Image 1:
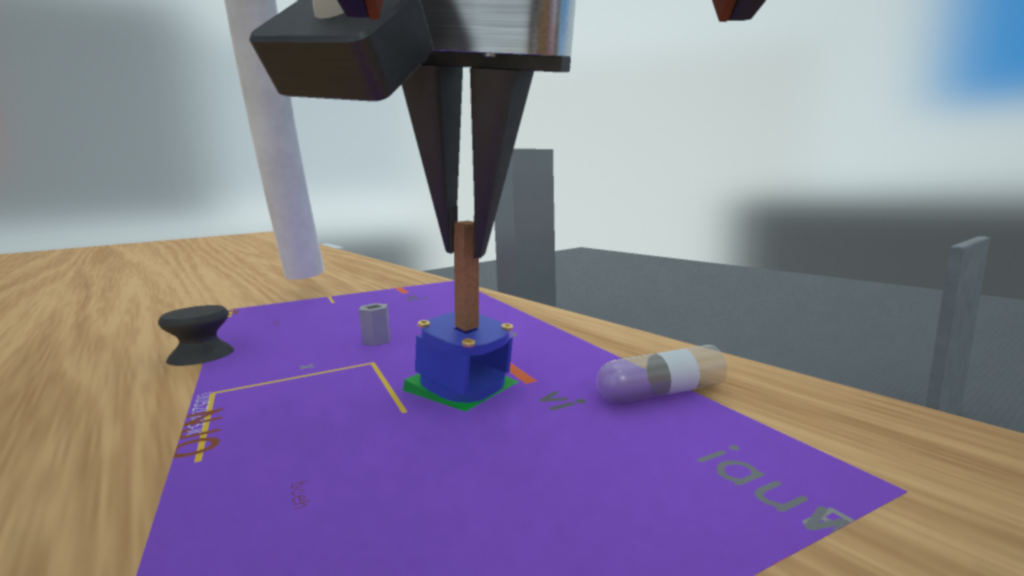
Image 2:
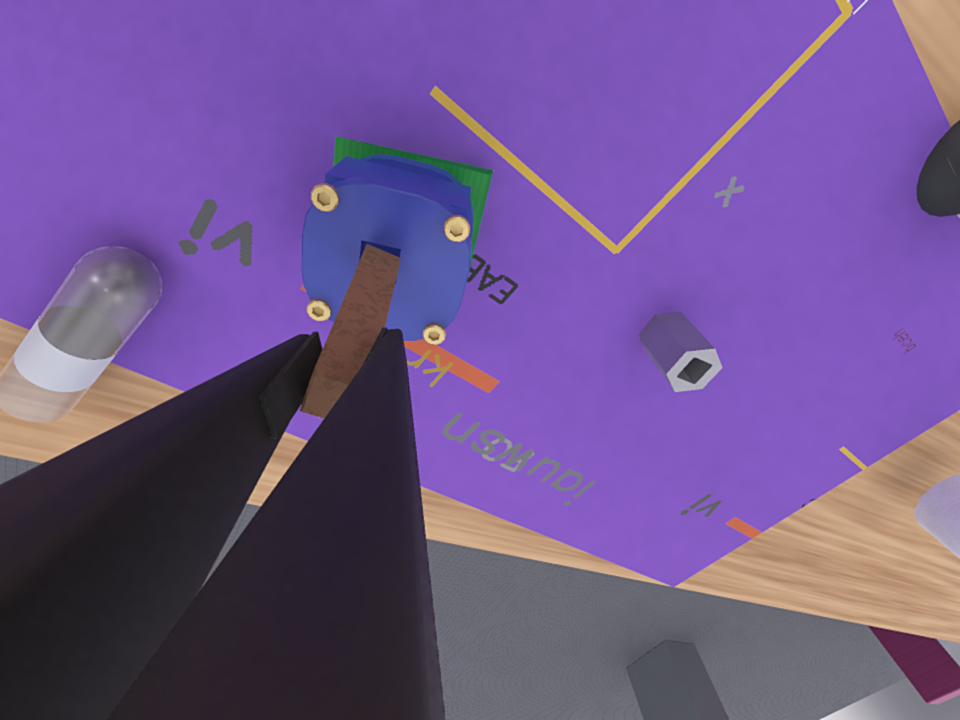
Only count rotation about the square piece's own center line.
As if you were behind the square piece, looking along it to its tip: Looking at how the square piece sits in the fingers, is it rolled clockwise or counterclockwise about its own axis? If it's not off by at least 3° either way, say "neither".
clockwise
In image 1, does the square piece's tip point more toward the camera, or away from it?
away
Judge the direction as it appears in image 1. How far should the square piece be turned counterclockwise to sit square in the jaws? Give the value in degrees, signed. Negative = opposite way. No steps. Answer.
30
